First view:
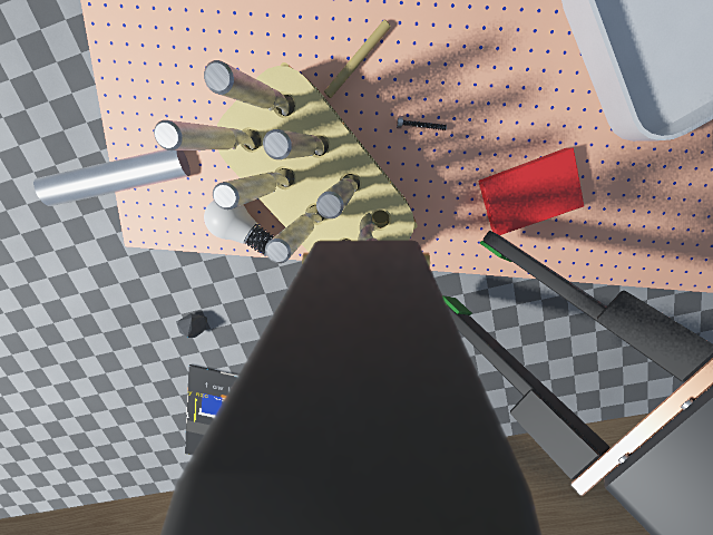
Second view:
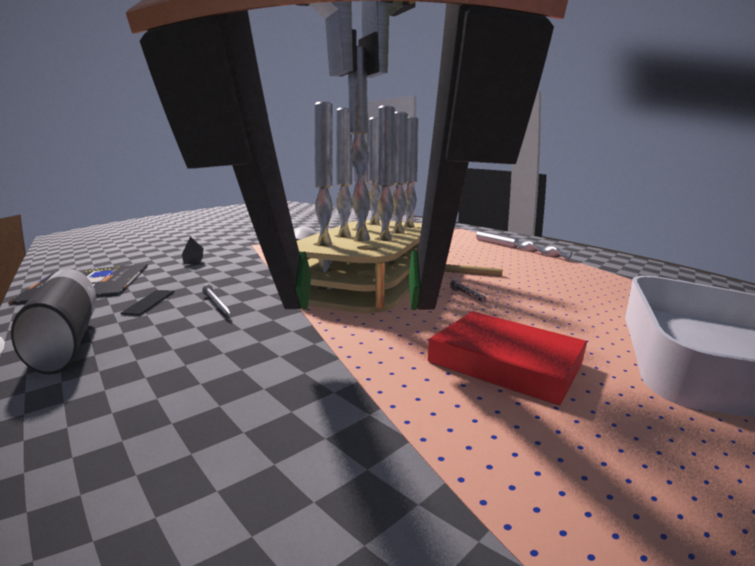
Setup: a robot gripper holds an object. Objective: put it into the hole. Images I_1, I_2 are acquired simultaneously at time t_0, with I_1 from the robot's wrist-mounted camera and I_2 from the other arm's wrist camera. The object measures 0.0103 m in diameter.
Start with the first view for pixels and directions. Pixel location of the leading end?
(368, 221)

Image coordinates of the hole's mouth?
(380, 219)

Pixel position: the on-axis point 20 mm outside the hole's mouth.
(380, 226)

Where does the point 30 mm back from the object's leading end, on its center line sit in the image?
(367, 235)

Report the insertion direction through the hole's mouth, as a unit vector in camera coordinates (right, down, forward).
[0.05, -0.34, 0.94]

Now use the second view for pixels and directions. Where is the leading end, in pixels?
(362, 240)

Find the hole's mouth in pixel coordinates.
(368, 247)

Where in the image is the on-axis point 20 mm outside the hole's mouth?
(368, 212)

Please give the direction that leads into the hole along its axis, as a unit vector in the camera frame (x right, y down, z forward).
[-0.01, 0.95, 0.30]

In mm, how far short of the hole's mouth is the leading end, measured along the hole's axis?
3.0 mm

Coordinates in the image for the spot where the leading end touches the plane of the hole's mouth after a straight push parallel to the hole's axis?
(362, 245)

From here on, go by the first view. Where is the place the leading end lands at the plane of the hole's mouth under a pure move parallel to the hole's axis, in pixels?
(368, 220)

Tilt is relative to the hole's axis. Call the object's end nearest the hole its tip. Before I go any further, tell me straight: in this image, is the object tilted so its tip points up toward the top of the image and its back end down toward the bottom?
Yes

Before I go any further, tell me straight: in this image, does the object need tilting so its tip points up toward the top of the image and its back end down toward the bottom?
No

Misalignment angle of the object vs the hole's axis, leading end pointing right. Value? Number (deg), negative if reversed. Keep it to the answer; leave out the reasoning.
-2

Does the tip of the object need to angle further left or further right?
Further right

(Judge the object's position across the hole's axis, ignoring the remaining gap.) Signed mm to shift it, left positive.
-7.2 mm

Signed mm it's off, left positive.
7.2 mm

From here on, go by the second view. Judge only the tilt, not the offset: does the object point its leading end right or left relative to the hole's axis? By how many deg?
right, 2°

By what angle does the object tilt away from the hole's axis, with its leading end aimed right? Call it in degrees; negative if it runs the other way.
+2
